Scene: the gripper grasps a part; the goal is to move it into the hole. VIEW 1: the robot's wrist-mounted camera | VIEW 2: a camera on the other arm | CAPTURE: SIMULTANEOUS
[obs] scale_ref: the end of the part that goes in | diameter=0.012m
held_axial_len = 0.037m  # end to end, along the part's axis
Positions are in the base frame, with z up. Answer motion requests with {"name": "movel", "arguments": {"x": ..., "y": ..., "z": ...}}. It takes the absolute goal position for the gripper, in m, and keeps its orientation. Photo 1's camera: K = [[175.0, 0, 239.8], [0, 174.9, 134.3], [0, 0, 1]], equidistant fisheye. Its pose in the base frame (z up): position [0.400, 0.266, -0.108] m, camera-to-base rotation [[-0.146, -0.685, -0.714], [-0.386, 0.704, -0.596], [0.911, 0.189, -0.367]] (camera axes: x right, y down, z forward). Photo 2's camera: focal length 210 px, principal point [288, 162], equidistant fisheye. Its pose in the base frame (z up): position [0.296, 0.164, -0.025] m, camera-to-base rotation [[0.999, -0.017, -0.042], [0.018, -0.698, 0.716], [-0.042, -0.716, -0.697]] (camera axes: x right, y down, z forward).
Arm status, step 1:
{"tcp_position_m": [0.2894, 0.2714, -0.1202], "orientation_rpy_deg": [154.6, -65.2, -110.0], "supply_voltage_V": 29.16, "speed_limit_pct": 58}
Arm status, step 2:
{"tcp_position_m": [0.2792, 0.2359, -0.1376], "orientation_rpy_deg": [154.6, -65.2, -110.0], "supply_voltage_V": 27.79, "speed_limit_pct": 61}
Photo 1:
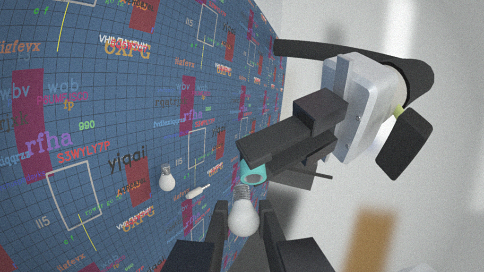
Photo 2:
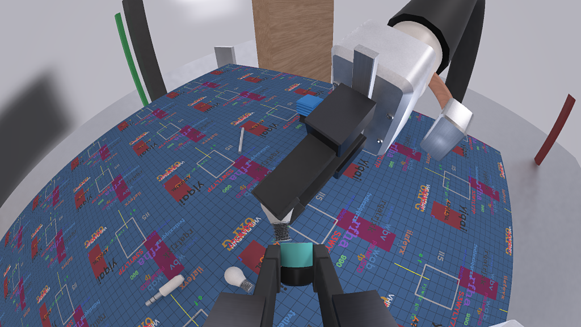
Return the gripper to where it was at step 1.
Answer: {"name": "movel", "arguments": {"x": 0.2894, "y": 0.2714, "z": -0.1202}}
